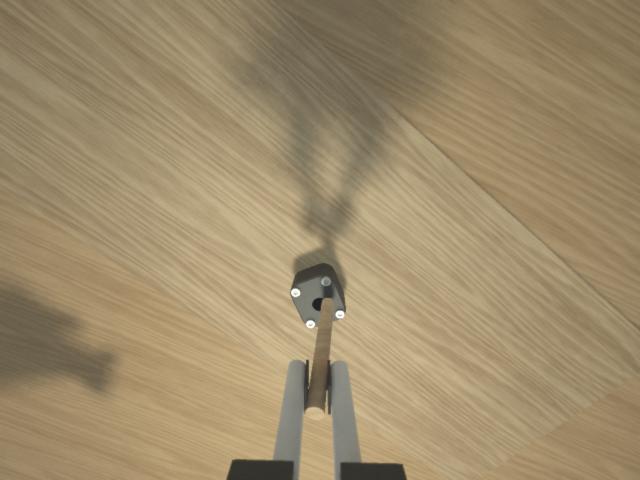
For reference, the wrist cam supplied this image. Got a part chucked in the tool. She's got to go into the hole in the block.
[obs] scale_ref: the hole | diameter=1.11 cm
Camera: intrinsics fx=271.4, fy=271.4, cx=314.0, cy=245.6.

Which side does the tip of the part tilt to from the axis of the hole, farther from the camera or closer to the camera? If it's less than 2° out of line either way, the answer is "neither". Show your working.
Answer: Tip at (328, 302)
50 mm back along its center line: (321, 360)
If it were straight, that would be at (327, 351)
The difference has a component of 9.9 px farther from the camera
At about 1.58 px/mm, that's 9.9 / 1.58 = 6.3 mm
Its back end leans asin(6.3 / 50) = 7° that way, so its tip points closer to the camera
Final answer: closer

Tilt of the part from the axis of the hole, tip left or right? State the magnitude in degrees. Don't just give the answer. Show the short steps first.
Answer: Tip at (328, 302)
50 mm back along its center line: (321, 360)
If it were straight, that would be at (327, 351)
The difference has a component of 6.1 px left
At about 1.91 px/mm, that's 6.1 / 1.91 = 3.2 mm
Its back end leans asin(3.2 / 50) = 4° that way, so its tip points right
Final answer: right, 4°

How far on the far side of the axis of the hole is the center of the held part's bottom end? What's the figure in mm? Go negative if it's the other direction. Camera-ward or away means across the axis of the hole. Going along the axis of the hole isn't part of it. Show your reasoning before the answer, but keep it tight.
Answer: Tip at (328, 302), hole at (319, 304)
Gap along the axis ≈ 5.2 mm
Pushed straight in, it lands at (328, 299)
Its miss has a component of 5.8 px closer to the camera
Scale that way ≈ 1.24 px/mm
Offset = 5.8 / 1.24 = 4.7 mm
Final answer: -4.7

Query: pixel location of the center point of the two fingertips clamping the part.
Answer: (318, 372)

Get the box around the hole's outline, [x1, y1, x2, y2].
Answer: [312, 297, 327, 311]

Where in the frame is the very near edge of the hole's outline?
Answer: (319, 297)

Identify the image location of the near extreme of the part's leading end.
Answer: (328, 297)

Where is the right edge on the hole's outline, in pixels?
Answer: (327, 304)

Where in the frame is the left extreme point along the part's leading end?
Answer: (321, 302)

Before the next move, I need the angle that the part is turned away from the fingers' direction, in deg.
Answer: 12°

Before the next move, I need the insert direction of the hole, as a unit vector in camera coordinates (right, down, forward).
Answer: [0.05, -0.30, 0.95]

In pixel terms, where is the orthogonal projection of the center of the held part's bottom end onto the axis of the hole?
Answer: (319, 308)

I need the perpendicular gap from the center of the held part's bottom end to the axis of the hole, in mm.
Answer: 7.4 mm
